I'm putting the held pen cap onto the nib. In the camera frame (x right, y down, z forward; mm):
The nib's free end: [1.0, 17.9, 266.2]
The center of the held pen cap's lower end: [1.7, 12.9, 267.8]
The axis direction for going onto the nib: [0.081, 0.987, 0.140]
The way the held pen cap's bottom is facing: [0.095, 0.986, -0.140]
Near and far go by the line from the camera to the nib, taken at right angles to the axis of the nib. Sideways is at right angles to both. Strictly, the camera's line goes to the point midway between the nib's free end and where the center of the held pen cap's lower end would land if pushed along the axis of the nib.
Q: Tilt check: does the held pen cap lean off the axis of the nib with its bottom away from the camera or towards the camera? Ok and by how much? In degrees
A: 16° towards

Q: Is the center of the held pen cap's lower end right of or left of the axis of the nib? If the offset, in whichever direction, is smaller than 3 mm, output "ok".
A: ok

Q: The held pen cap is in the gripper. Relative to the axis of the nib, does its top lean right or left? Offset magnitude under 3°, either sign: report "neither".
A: neither

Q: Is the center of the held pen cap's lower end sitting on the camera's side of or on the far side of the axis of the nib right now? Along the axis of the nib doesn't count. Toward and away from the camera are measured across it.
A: Far side
